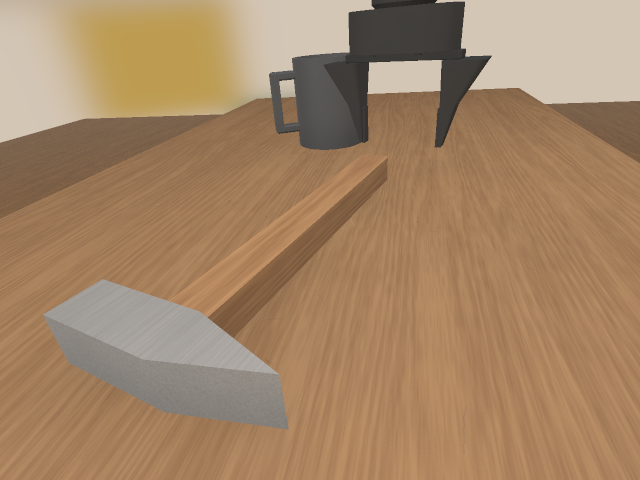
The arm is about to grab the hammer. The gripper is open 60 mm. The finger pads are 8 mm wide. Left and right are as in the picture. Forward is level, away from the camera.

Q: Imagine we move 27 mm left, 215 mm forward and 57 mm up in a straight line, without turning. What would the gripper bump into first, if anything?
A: The mug
